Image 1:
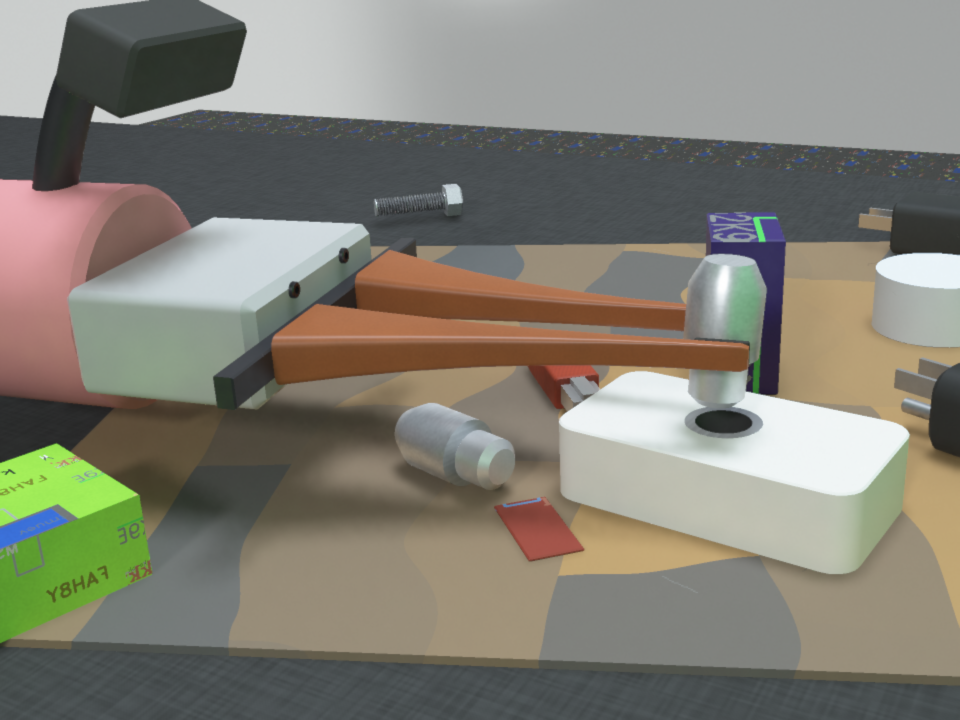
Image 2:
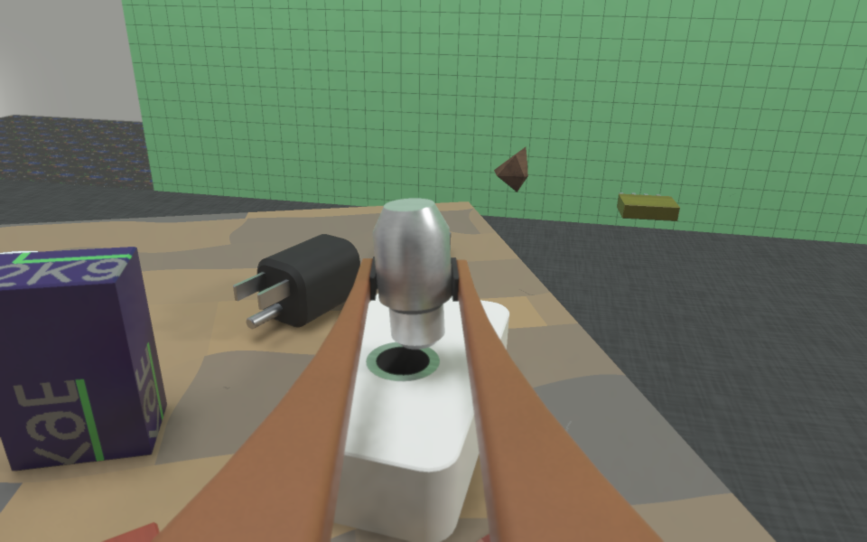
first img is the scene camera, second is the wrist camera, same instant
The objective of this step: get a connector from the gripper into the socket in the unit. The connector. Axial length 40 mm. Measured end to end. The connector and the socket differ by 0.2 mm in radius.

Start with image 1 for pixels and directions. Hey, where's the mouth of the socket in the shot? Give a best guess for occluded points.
(723, 421)

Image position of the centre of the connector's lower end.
(715, 401)

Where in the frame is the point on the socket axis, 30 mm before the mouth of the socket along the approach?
(726, 321)

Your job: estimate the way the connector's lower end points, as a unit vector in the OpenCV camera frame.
[-0.03, 0.95, 0.32]

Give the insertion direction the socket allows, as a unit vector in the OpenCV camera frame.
[0.05, 0.93, 0.37]

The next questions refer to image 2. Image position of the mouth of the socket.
(402, 360)

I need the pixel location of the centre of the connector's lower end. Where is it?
(418, 340)

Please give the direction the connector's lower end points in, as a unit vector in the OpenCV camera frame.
[0.05, 0.93, 0.35]

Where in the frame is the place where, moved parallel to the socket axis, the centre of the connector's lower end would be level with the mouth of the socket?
(418, 364)

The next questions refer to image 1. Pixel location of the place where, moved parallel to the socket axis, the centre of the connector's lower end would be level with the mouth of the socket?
(714, 427)

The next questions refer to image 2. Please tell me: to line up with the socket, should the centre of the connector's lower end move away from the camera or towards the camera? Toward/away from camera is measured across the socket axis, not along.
away

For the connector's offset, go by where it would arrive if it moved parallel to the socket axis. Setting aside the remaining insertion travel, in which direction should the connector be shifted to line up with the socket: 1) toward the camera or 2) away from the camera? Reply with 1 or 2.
2

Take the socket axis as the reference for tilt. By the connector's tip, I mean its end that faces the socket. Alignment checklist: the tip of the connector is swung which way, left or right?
right

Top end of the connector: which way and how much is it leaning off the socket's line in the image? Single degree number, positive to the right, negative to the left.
-4.1°

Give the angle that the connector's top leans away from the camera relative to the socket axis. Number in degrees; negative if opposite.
3.3

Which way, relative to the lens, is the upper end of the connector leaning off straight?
Away from the lens

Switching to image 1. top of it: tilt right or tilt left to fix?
left

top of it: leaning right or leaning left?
right
